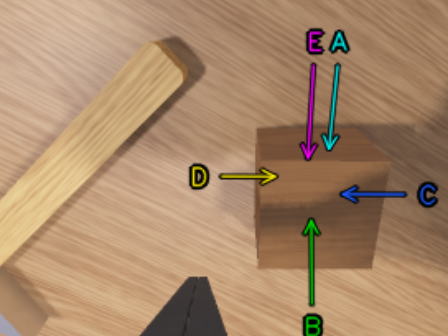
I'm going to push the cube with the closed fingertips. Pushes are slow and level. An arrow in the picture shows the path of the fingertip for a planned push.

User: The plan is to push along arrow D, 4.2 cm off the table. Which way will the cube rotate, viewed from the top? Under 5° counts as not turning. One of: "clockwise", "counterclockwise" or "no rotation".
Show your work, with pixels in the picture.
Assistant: The push goes from (221, 176) to (275, 176).
In the picture, it goes mostly right.
The center of mass is at (310, 194). Projected to the push's height, it's at (313, 202).
The push's line passes above the center of mass.
Pushing right, above the center of mass, turns it clockwise.
Answer: clockwise
